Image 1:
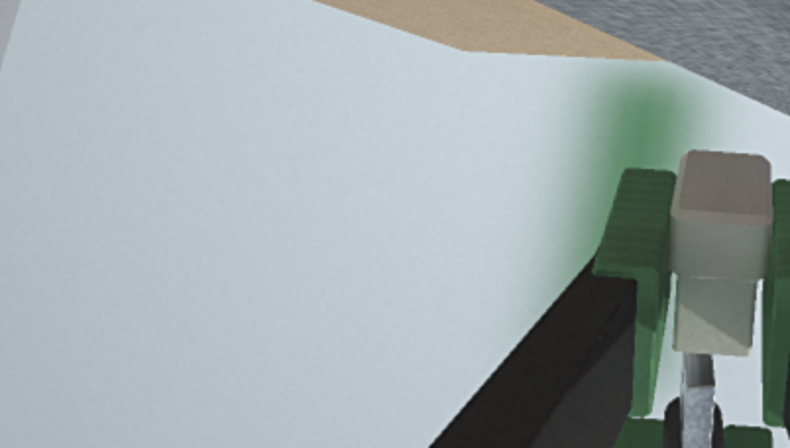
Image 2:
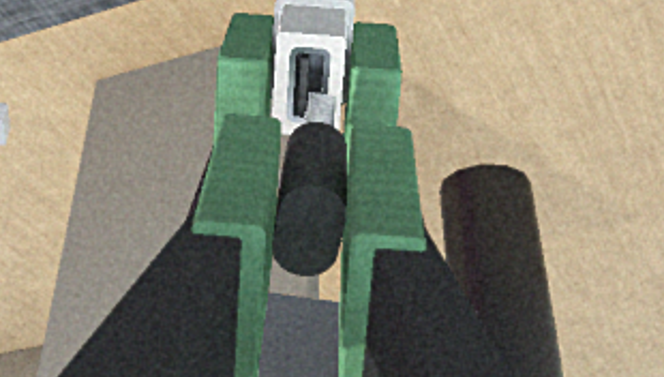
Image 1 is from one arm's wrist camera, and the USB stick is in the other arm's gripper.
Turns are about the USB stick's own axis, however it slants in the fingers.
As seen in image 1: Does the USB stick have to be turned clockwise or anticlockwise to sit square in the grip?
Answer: Clockwise
